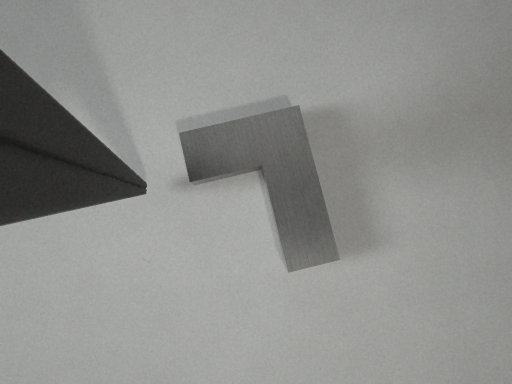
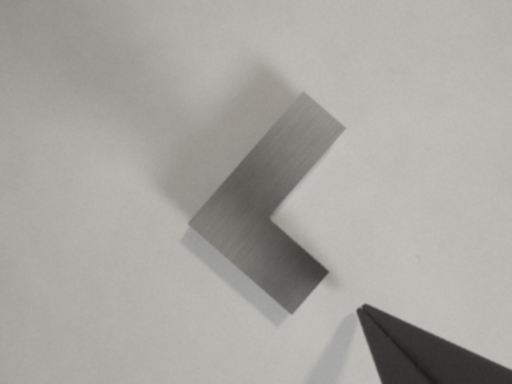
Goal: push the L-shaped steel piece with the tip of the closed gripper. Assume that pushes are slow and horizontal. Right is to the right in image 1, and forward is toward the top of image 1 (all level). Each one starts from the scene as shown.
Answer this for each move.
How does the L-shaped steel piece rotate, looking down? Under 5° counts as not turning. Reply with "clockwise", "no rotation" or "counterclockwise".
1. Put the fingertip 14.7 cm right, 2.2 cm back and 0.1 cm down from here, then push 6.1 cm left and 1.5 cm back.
clockwise
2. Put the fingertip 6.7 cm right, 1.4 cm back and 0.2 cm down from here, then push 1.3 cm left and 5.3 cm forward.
clockwise
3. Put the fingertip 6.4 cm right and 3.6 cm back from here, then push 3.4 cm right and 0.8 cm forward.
counterclockwise
